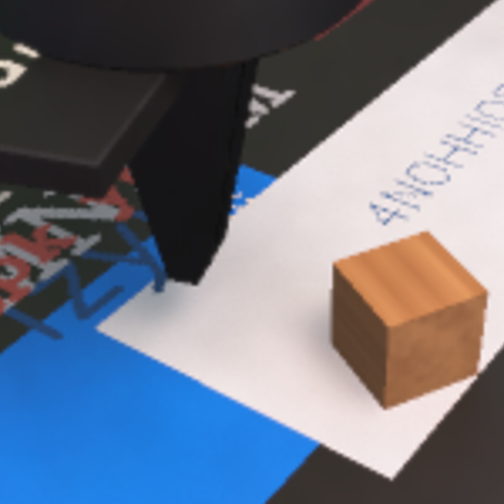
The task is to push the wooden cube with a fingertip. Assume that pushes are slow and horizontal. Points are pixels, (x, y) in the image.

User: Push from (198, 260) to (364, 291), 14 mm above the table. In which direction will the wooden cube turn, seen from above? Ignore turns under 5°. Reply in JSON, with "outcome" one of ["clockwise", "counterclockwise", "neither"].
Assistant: {"outcome": "neither"}

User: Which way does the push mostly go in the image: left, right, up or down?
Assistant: right
